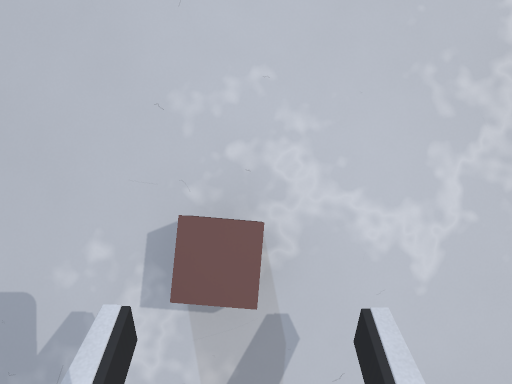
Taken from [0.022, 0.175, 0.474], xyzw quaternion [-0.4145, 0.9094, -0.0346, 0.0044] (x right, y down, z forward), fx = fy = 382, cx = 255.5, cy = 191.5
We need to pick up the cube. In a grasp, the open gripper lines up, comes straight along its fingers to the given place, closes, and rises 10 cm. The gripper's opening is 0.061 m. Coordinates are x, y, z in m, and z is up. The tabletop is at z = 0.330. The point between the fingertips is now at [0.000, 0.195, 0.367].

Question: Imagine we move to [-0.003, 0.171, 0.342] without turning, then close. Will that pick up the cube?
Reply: No
